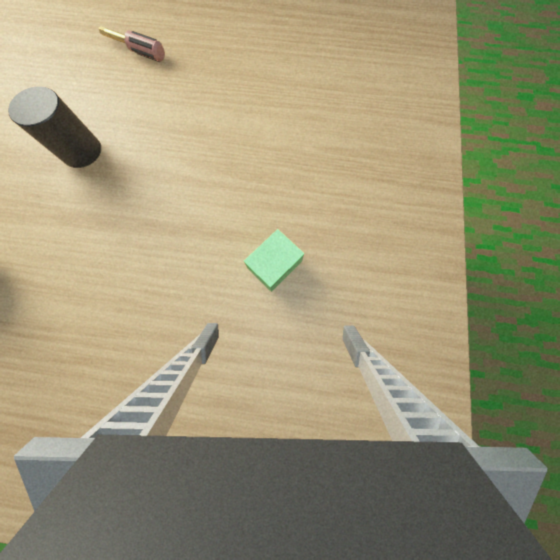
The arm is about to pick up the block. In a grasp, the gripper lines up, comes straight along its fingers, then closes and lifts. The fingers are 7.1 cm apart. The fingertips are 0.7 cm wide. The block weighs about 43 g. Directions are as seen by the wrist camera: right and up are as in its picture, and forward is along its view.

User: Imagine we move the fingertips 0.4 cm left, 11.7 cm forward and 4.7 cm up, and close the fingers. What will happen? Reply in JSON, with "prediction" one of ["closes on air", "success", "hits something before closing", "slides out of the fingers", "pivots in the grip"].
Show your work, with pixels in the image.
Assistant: Open fingertips: (242, 262) and (310, 263)
Their height above the table: 0.9 cm
Way in: clear.
The fingers overlap it by 2.3 cm from their tips.
Width at the pads: 5.7 cm
Once gripped, the pads press on it about 10° from head-on.
Weight: about 43 g
Center of mass: (274, 261)
The pads can hold that.
Answer: {"prediction": "success"}
